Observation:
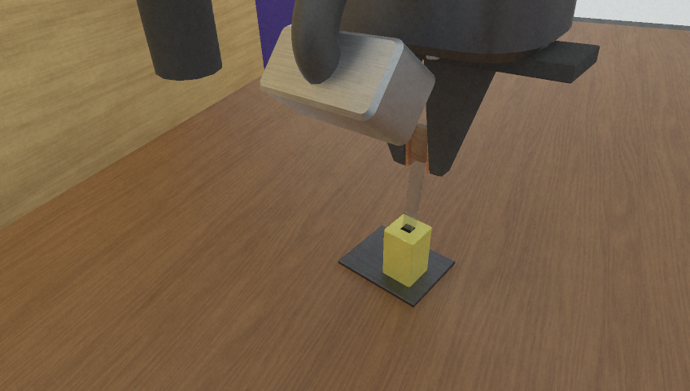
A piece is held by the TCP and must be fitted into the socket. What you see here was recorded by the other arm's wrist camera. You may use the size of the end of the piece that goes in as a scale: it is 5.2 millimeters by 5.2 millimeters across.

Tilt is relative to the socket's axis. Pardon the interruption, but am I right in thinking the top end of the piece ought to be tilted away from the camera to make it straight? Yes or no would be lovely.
Yes
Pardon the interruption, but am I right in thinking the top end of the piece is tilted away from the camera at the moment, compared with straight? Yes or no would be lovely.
No
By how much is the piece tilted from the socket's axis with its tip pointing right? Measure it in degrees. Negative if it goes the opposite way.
-3
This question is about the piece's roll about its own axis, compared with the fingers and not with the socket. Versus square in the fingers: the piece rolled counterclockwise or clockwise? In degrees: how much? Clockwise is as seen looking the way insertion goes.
Unclear from this view: probably between 31 degrees clockwise and 5 degrees counterclockwise. I'd look again from closer, or from another side.
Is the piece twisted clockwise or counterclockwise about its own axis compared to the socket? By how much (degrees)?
Unclear from this view: probably between 23 degrees clockwise and 13 degrees counterclockwise. A closer look or another angle would help.
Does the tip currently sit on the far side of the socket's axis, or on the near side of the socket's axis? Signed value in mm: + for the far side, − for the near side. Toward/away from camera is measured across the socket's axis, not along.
1.2
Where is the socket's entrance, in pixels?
(407, 228)
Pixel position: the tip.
(409, 226)
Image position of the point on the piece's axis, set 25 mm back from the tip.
(415, 186)
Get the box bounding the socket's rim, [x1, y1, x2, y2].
[400, 223, 415, 233]
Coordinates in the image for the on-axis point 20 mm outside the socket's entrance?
(410, 195)
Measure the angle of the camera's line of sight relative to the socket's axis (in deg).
51
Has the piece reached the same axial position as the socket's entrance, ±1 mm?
yes
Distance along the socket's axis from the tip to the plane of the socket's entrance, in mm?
0.3 mm
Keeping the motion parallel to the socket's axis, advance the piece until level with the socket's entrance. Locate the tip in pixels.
(409, 227)
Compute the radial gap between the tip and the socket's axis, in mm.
1.3
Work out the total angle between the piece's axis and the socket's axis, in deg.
3
